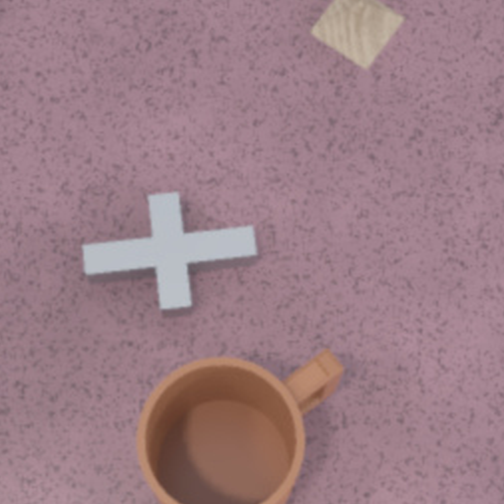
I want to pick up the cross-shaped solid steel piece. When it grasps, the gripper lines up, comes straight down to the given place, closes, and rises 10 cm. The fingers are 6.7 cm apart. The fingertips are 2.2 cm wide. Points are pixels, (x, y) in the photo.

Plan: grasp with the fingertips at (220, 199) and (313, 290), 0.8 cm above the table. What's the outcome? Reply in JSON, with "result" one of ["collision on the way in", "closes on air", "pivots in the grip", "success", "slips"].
{"result": "slips"}
